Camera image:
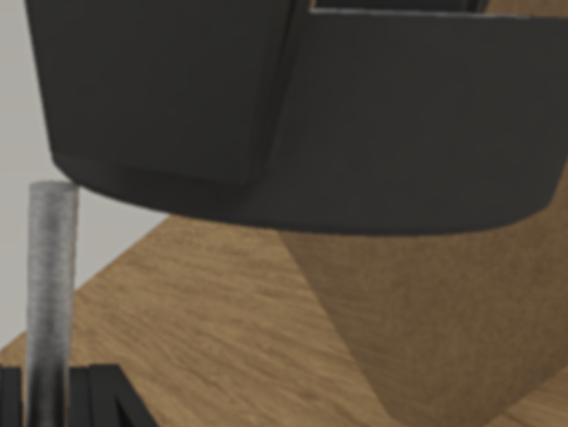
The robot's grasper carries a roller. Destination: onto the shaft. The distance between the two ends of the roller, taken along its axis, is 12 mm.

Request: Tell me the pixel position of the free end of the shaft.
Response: (54, 186)

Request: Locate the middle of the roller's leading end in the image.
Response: (279, 174)

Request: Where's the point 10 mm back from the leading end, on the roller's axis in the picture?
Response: (307, 34)

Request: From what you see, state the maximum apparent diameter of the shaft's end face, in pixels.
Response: 50

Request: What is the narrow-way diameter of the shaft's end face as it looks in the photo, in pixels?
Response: 12

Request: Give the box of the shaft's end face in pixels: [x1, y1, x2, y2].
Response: [29, 180, 79, 192]

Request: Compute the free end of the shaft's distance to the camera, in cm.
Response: 6.4 cm

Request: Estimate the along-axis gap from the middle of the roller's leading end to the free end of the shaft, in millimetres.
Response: 1.4

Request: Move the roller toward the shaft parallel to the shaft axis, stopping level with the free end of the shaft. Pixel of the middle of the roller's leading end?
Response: (276, 192)

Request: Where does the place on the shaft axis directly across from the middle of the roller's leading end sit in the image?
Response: (54, 168)

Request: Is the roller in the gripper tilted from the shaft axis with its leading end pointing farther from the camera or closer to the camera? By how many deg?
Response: 1 deg closer

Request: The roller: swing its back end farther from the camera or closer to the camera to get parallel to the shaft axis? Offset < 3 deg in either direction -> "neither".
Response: neither

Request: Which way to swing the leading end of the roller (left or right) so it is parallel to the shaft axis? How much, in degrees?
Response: 0 deg

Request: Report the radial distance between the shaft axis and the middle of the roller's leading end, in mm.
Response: 18.2
